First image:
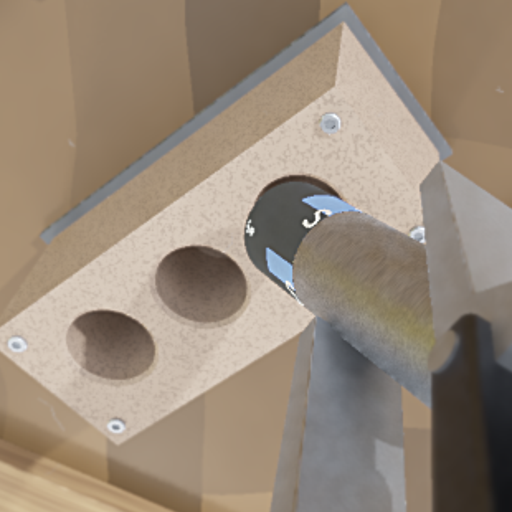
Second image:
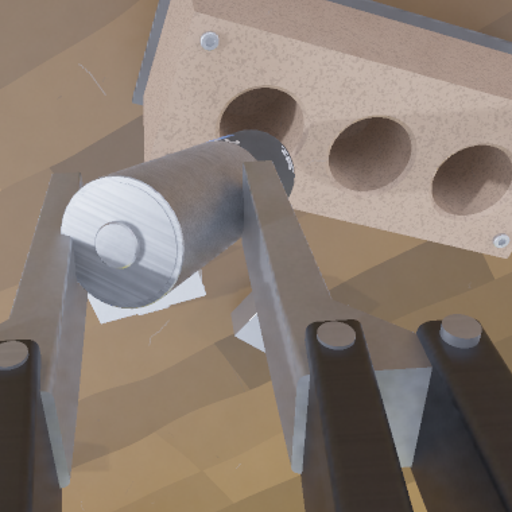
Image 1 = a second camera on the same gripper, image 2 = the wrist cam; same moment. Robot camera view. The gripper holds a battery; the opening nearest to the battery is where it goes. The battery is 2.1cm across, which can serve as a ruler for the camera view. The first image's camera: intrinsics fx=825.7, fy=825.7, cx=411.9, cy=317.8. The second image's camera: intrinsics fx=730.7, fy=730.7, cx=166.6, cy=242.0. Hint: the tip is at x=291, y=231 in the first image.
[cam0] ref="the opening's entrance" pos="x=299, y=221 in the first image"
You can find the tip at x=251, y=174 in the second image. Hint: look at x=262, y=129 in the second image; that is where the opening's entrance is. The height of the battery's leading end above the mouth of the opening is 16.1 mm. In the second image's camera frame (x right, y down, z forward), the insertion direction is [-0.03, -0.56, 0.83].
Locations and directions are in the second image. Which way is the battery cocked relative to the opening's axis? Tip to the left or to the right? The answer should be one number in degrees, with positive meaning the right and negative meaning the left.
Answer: 17.5

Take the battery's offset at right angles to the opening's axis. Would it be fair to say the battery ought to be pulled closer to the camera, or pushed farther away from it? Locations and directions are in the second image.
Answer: pulled

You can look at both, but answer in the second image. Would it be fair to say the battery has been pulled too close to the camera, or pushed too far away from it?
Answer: pushed

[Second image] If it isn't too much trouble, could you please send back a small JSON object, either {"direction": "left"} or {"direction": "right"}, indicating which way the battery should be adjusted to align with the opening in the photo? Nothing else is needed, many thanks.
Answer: {"direction": "right"}

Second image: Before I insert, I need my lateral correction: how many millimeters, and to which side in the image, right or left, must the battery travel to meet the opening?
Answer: 5.5 mm, right

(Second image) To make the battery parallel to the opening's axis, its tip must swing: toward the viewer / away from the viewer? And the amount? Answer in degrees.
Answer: toward, 26.2°

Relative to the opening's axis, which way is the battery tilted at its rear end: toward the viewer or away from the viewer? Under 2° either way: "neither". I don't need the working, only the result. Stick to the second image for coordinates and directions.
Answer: toward

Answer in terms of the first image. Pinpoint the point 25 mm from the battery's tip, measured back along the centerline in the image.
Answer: x=348, y=269

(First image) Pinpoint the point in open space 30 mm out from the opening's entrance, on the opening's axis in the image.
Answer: x=288, y=291

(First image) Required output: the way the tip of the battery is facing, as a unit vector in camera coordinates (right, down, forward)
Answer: [-0.53, -0.36, 0.77]

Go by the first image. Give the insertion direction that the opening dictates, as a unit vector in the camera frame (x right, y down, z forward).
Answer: [-0.03, -0.56, 0.83]

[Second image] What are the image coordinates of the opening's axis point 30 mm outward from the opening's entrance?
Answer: x=281, y=189

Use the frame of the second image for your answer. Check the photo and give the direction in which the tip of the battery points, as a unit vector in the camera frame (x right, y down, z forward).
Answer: [0.39, -0.24, 0.89]

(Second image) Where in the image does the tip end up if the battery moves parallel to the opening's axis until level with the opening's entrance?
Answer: x=243, y=143

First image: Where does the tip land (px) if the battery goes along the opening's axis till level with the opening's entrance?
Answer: x=297, y=197

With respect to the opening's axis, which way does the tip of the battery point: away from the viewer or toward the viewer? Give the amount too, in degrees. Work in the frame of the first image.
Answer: away, 16.0°

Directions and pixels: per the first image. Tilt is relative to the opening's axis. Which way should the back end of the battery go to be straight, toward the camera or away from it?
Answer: Away from the camera, by 16.0°.
